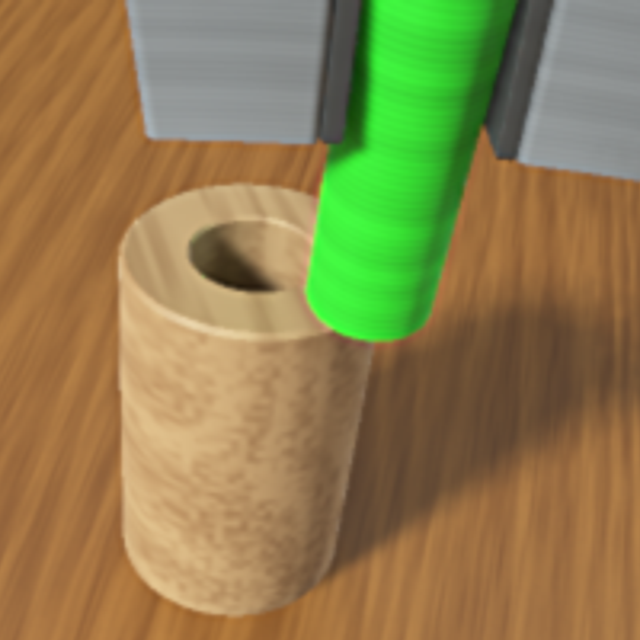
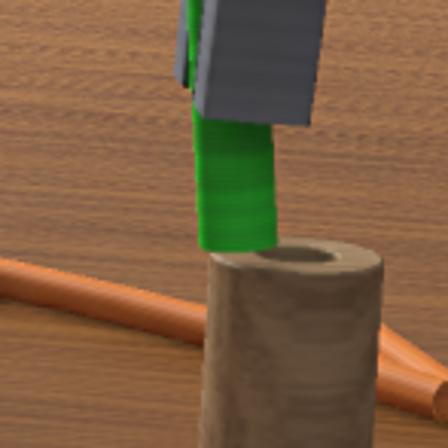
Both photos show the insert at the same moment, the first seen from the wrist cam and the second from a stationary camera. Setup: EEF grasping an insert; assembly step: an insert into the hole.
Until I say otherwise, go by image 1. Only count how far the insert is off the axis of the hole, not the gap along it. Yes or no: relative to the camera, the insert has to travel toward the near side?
No
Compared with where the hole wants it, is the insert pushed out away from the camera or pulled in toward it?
Pulled in
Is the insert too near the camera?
Yes
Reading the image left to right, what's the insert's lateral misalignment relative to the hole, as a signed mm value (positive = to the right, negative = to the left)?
+8 mm
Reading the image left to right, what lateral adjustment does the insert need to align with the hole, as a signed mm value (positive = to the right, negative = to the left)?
-8 mm
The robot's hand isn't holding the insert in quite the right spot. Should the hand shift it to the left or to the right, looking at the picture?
It should shift it to the left.
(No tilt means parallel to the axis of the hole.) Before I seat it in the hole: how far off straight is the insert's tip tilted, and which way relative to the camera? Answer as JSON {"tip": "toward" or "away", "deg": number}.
{"tip": "away", "deg": 6}
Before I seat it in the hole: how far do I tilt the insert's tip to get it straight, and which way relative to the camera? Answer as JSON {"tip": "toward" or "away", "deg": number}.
{"tip": "toward", "deg": 6}
